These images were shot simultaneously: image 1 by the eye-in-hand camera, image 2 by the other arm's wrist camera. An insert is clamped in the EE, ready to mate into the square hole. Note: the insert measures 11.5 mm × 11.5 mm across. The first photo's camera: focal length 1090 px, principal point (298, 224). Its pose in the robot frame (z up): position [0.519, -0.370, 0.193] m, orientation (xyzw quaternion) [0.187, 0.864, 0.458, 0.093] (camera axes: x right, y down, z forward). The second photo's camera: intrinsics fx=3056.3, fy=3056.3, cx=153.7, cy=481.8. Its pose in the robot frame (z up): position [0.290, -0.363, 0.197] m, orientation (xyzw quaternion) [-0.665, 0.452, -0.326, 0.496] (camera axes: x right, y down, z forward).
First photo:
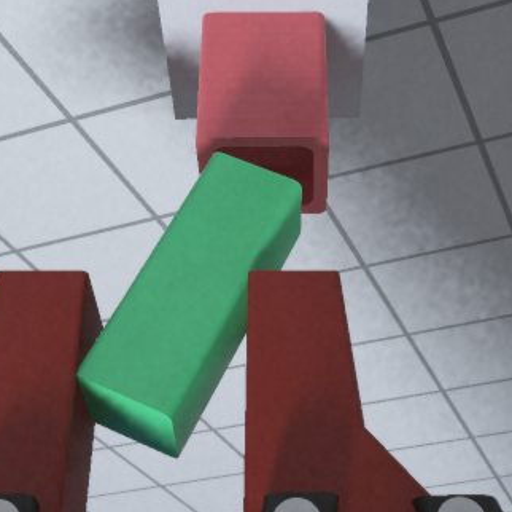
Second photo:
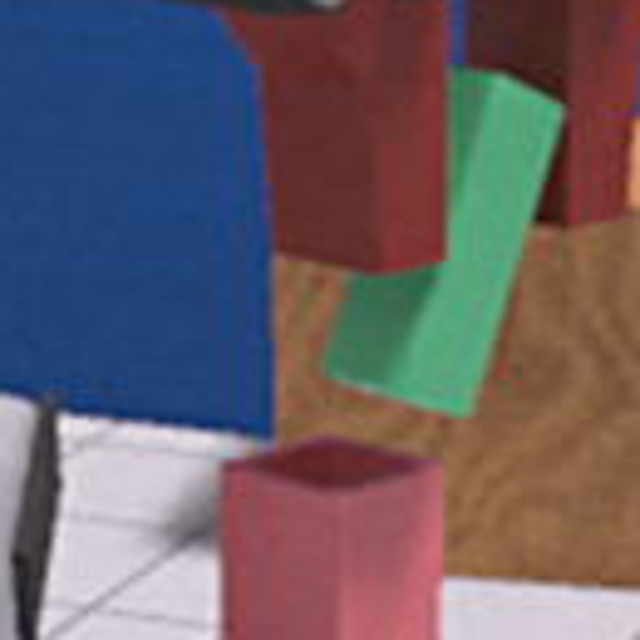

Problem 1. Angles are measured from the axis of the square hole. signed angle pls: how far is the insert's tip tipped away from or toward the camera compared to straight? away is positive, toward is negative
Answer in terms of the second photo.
-18.8°

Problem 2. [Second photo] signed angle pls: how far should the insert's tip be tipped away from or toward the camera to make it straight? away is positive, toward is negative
+18.8°

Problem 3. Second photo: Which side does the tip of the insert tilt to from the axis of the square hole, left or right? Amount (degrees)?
16.8° left

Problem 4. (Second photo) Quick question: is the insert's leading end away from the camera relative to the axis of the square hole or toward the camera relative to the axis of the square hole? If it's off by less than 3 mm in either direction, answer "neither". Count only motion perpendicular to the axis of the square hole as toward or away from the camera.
toward

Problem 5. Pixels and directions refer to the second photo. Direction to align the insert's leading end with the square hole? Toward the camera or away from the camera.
away

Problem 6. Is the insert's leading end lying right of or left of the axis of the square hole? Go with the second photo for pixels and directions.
right

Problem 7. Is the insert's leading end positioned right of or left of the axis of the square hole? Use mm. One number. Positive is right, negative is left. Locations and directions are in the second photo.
6.3
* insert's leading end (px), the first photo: (257, 194)
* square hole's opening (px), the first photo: (263, 177)
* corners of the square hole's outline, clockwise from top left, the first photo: (210, 146), (314, 146), (313, 206), (216, 206)
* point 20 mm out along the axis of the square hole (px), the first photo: (262, 311)
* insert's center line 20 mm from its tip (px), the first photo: (179, 328)
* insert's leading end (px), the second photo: (394, 395)
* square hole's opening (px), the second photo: (330, 464)
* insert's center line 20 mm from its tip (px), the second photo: (454, 201)
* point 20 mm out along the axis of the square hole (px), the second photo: (331, 270)
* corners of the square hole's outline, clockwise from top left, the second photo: (238, 464), (327, 438), (422, 463), (333, 491)
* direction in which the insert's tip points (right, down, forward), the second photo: [-0.30, 0.96, -0.01]
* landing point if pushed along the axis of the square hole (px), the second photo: (393, 479)
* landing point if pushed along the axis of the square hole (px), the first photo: (258, 138)

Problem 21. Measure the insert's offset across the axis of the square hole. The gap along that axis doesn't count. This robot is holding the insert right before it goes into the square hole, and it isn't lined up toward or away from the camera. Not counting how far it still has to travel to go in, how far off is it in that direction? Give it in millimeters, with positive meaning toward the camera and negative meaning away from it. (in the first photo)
+8.1 mm

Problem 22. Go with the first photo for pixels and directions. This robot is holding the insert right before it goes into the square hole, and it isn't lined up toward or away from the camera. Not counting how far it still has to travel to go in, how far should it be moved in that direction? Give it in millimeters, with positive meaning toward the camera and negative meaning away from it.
-8.1 mm
